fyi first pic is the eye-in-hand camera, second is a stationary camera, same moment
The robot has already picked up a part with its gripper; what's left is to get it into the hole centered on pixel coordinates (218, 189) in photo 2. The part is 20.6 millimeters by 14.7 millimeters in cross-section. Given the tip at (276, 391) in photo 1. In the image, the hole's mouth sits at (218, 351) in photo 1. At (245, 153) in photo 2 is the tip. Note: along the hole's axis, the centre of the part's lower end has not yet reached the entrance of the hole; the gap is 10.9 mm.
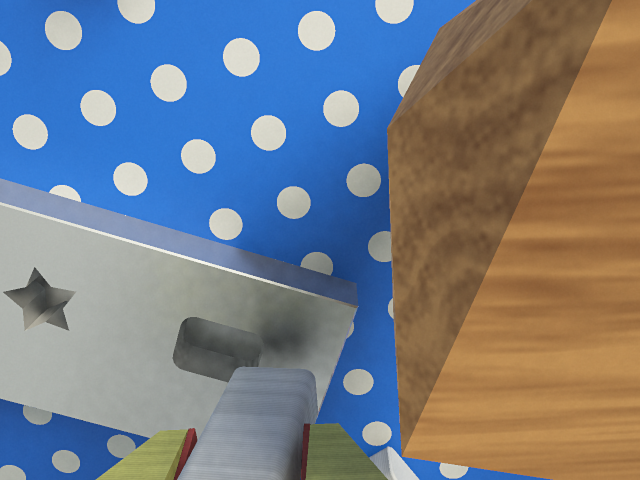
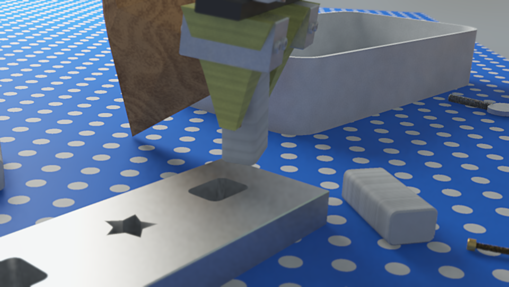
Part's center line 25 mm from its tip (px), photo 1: (248, 463)
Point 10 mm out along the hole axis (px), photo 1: (210, 373)
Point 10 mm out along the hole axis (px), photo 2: (219, 165)
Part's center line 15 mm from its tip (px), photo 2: (245, 120)
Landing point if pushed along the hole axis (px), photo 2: (244, 177)
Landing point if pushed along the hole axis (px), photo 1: (280, 367)
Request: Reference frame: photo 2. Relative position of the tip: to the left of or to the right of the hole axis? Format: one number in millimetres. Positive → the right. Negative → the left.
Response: 10.3
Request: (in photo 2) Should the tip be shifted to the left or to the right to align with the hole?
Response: Left
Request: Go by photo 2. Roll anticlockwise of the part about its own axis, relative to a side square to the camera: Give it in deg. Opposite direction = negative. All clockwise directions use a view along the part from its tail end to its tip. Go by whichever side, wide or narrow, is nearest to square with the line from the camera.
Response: -18
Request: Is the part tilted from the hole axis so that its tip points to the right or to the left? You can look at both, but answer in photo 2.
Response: Right
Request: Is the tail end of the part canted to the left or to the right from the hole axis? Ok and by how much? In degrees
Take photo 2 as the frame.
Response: Left, 2°
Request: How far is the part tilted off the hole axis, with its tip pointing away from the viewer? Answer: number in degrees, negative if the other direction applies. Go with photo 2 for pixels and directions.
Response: 8
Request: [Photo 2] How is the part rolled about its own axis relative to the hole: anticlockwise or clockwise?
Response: Anticlockwise
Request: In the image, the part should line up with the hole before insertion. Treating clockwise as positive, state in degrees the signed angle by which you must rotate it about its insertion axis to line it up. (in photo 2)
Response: +21°
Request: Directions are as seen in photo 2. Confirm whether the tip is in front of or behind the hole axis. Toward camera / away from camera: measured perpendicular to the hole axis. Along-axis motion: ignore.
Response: Behind
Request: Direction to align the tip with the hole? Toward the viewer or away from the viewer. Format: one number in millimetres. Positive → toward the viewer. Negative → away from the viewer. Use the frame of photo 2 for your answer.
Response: 13.2
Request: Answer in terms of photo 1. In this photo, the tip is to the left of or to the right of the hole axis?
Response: Right
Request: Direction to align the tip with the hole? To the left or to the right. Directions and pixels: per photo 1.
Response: Left
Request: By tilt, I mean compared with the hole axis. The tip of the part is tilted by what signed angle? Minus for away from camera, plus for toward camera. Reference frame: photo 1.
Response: +3°
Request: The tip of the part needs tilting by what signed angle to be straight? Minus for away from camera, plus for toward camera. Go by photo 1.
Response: -3°
